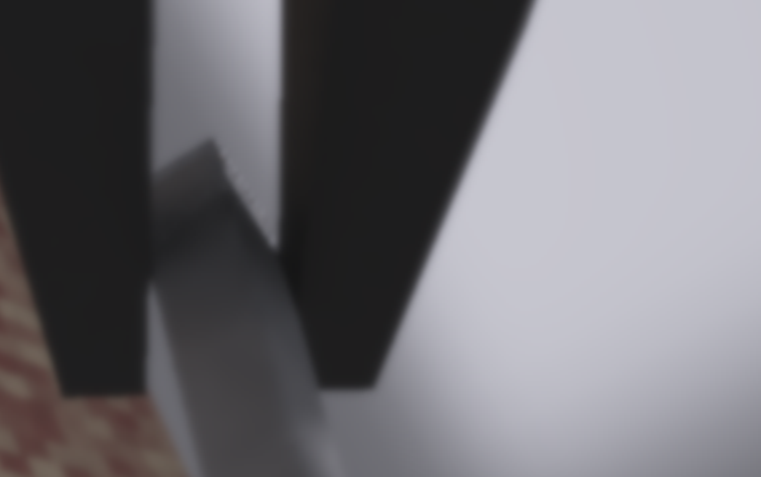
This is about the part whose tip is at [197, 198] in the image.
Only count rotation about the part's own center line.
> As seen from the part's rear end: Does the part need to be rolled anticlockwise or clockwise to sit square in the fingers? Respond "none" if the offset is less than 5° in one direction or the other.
clockwise
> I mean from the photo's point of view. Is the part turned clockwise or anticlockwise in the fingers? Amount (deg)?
anticlockwise, 31°
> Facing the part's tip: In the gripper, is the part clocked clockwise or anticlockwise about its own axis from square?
clockwise
